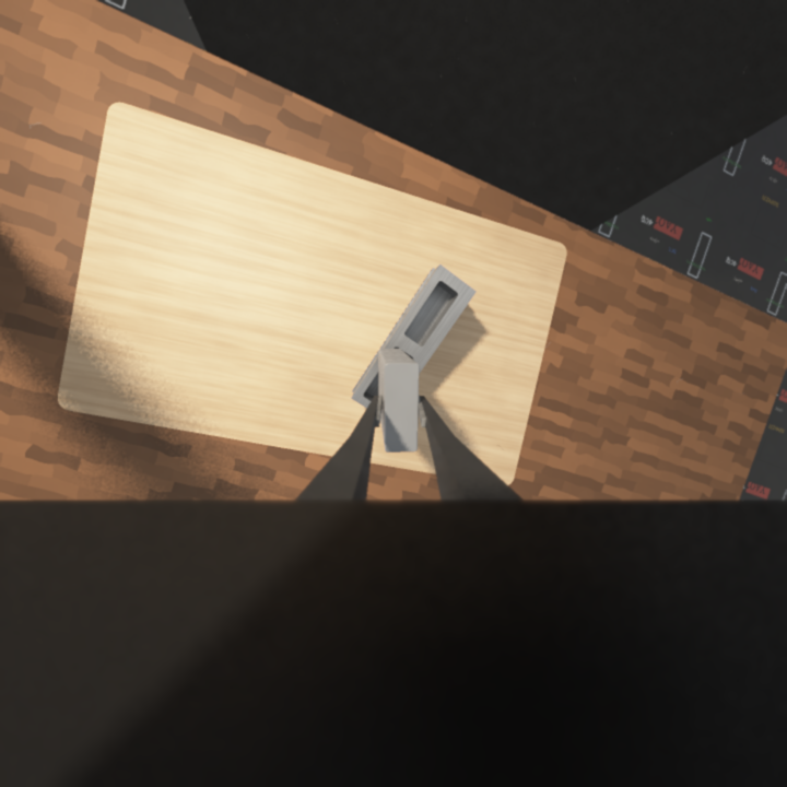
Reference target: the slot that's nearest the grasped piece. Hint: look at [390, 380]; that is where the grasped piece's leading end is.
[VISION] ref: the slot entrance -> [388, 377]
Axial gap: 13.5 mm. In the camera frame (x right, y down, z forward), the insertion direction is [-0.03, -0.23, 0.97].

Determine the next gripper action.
Swing the grasped piece's back end 3° left, pivoting on its tip. Turn it 34° clockwise, as seen from its back end. Shift the grasped piece 1.2 mm left. Then guide it straight in.
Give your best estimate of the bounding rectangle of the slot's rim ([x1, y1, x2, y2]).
[362, 345, 414, 407]
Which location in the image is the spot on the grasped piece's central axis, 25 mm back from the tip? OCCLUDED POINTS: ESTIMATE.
[393, 388]
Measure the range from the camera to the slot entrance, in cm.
22.6 cm
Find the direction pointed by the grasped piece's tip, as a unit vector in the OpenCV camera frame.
[-0.09, -0.24, 0.97]
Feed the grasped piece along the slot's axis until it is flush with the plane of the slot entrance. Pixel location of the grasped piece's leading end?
[389, 377]
